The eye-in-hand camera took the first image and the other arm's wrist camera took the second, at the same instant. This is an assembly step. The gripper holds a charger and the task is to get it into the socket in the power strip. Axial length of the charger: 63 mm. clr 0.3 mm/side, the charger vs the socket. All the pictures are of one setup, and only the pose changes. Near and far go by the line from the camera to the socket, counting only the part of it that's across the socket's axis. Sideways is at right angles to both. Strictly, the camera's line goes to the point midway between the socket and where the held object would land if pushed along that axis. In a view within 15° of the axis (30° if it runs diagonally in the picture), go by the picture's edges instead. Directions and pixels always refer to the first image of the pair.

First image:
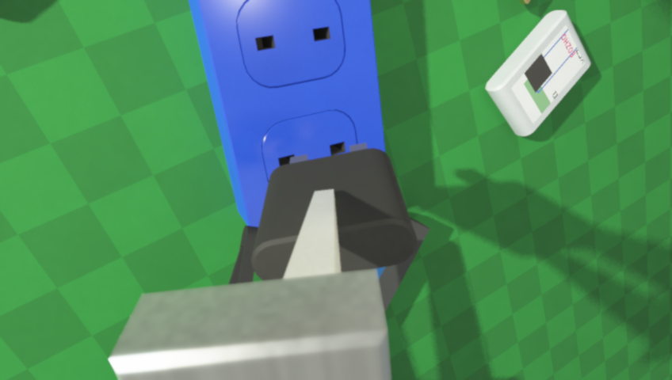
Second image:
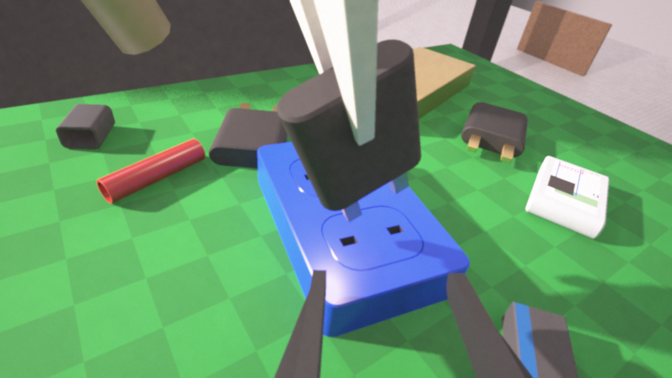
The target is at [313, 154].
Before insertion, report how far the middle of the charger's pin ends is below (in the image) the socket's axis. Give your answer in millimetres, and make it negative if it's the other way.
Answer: -3.2
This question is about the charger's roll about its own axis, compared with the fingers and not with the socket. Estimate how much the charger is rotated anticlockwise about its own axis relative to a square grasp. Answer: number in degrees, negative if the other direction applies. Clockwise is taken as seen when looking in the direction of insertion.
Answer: 5
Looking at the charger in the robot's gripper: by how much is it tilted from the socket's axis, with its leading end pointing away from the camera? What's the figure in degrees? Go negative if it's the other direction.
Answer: 14
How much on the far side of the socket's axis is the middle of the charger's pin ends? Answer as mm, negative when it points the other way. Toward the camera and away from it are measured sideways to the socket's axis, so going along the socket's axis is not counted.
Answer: -1.5
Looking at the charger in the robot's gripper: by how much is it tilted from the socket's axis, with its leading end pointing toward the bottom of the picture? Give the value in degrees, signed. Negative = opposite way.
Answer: -20
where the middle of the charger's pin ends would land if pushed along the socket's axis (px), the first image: [313, 146]

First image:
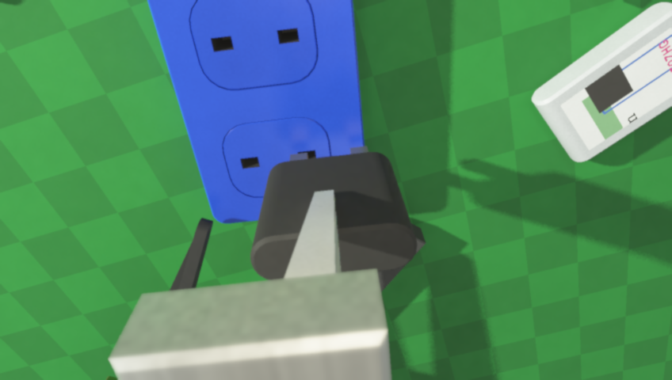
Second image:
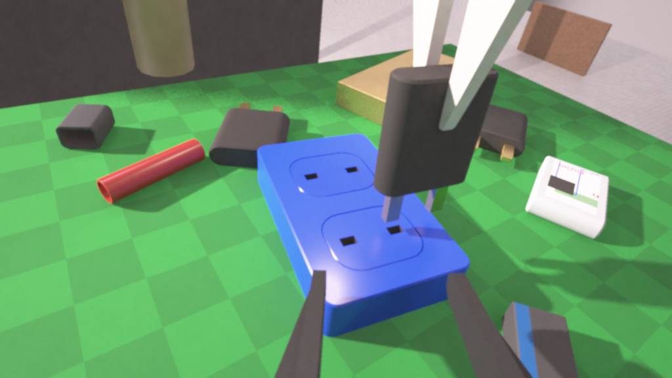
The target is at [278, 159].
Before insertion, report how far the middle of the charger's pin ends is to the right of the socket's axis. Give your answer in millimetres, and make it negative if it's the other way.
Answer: 18.8
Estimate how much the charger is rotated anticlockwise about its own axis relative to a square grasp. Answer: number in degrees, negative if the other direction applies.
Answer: 0
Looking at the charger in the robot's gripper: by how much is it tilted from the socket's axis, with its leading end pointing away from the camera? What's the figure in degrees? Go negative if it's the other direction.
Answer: 4
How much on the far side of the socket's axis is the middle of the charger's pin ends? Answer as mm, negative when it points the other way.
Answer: -5.6
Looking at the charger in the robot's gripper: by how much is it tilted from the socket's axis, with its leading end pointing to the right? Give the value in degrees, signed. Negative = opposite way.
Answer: 1
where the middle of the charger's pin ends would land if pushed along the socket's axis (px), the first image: [328, 148]

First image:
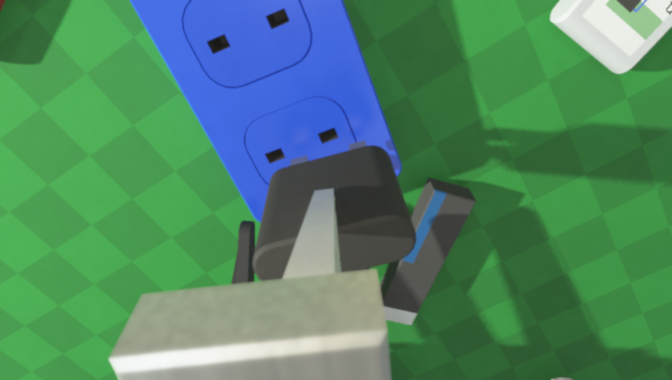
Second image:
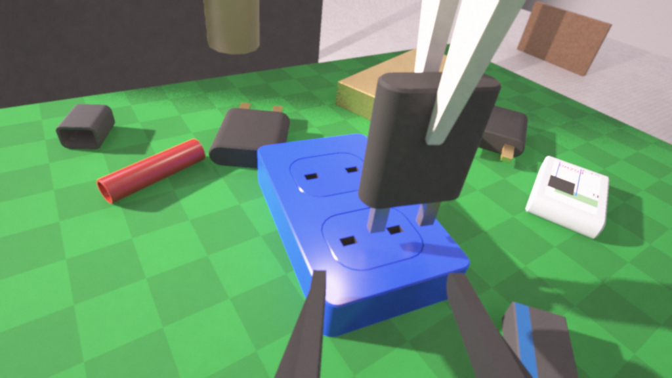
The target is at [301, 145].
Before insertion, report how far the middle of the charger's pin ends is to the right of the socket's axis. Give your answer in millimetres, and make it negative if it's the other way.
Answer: 10.4
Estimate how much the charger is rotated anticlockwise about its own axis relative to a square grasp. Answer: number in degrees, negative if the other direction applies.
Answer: 9
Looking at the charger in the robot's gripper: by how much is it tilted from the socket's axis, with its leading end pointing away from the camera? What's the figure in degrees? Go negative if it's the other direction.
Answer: 1
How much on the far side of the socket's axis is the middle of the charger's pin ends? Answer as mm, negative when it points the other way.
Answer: 0.2
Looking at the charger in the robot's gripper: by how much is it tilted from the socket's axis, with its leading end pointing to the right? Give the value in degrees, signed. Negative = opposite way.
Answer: 0
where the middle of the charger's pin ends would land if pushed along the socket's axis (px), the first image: [328, 147]
